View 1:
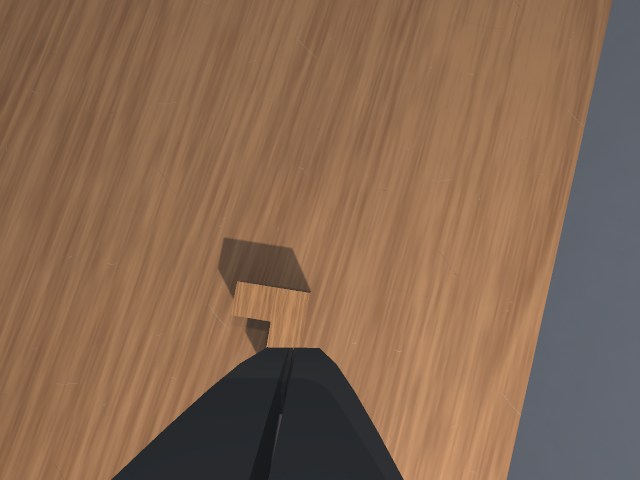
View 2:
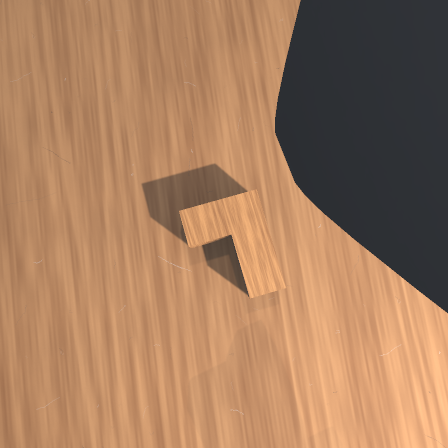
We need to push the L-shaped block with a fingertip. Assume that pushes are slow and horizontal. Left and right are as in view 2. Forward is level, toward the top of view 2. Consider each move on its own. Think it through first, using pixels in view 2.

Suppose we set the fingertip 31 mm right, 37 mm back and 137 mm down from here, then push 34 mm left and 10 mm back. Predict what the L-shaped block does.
Center of mass: (237, 238)
Path: (306, 260) to (259, 274)
Looking along the push, its line passes 30 mm left of the center of mass.
Pushing on the left turns it clockwise.
Answer: It slides, and turns clockwise by about 25° (seen from above).

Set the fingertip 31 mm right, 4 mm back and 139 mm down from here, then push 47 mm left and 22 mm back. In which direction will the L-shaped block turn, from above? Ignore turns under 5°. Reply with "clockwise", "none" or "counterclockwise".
Center of mass: (237, 238)
Path: (303, 215) to (241, 244)
Looking along the push, its line passes 6 mm left of the center of mass.
Pushing on the left turns it clockwise.
Answer: clockwise
